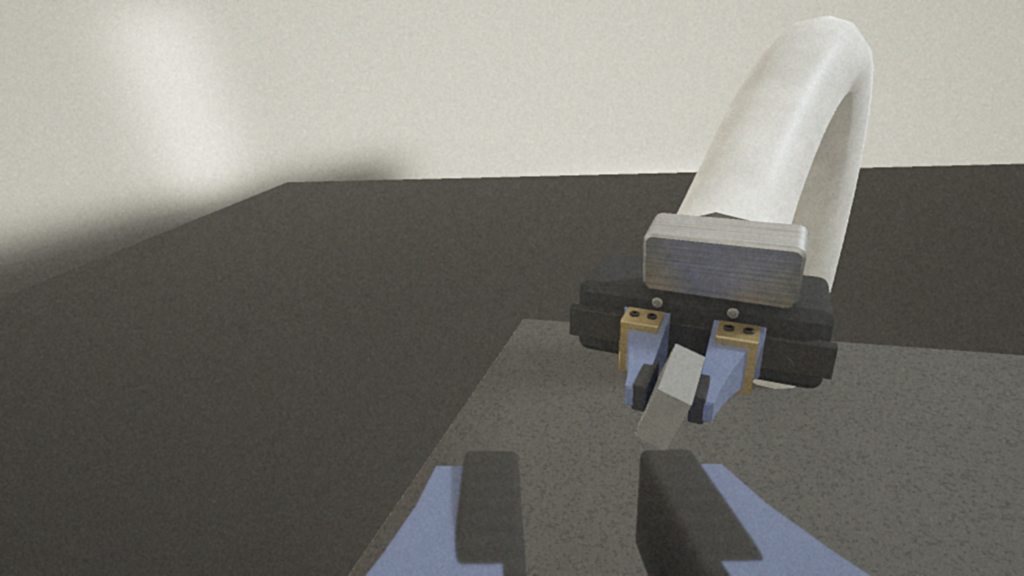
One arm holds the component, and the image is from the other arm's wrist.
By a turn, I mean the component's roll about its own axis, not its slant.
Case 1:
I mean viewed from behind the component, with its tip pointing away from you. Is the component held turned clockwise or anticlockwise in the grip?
Anticlockwise

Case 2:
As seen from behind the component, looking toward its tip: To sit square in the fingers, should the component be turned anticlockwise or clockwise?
Clockwise

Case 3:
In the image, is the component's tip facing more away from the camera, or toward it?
Toward
